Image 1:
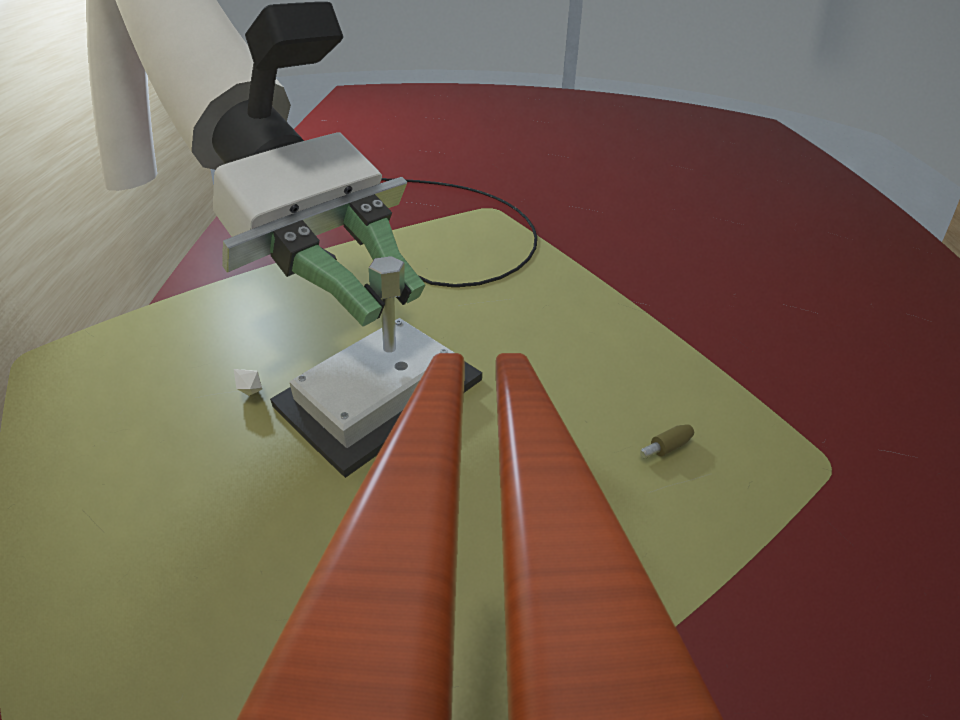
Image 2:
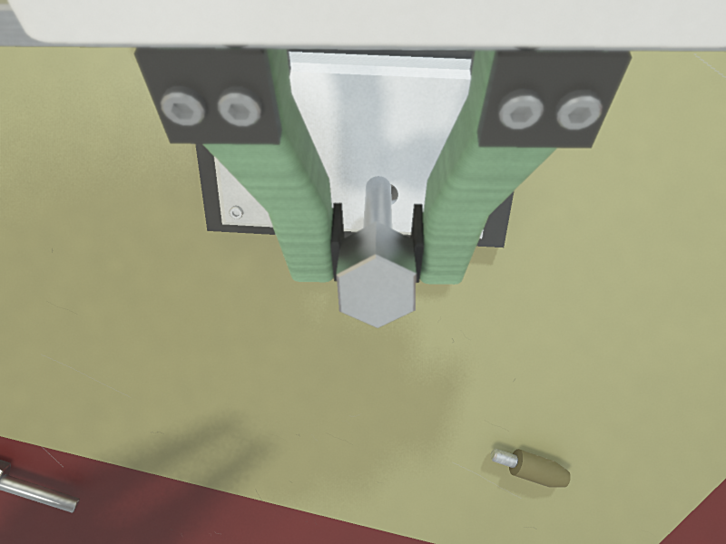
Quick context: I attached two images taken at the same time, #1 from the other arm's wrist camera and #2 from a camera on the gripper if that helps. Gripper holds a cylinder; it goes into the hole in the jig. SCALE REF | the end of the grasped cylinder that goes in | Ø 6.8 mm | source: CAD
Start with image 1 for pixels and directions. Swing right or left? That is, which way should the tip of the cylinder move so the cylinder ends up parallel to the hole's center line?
right
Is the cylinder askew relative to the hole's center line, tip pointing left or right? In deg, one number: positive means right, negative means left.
-2
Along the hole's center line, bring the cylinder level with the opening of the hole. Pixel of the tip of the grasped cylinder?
(390, 362)
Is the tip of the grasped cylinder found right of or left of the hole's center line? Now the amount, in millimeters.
left, 5.3 mm
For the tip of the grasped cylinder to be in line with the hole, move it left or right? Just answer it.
right
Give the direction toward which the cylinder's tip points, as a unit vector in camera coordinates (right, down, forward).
[-0.07, 0.78, 0.63]
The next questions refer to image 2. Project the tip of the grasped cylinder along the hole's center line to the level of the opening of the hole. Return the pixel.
(379, 174)
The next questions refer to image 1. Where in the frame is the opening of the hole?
(401, 366)
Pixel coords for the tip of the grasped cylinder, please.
(389, 349)
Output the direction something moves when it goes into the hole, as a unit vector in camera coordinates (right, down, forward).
[-0.04, 0.76, 0.65]
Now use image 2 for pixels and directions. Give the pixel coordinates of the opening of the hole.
(385, 194)
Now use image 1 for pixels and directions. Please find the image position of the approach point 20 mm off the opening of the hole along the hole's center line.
(398, 336)
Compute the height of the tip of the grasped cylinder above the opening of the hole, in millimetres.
9.2 mm
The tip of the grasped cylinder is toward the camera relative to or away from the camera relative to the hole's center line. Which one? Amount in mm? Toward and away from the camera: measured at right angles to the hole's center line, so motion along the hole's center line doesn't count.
away, 3.7 mm
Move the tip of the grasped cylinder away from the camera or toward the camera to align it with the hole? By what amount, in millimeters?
toward, 3.7 mm
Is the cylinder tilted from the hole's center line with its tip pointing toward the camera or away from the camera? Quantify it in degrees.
toward, 1 deg
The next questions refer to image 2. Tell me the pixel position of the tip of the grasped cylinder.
(378, 187)
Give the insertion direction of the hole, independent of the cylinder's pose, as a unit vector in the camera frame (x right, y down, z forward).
[0.07, -0.53, 0.84]
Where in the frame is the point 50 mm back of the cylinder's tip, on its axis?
(376, 292)
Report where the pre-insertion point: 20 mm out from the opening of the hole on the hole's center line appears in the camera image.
(382, 227)
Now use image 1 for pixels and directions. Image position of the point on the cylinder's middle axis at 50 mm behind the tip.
(386, 265)
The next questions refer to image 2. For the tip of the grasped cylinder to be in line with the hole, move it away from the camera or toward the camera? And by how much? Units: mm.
away, 6.1 mm
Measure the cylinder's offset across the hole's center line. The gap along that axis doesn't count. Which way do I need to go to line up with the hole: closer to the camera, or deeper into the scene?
Deeper into the scene.
